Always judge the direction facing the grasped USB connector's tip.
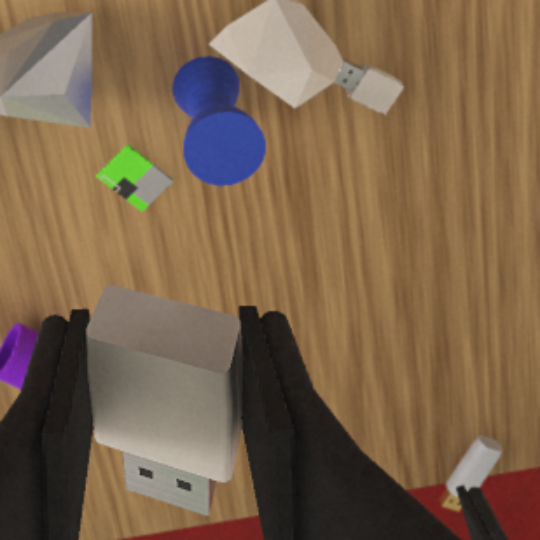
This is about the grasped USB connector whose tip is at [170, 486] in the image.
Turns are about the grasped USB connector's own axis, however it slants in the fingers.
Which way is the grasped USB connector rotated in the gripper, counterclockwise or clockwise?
counterclockwise

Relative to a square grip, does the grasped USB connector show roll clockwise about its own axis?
no
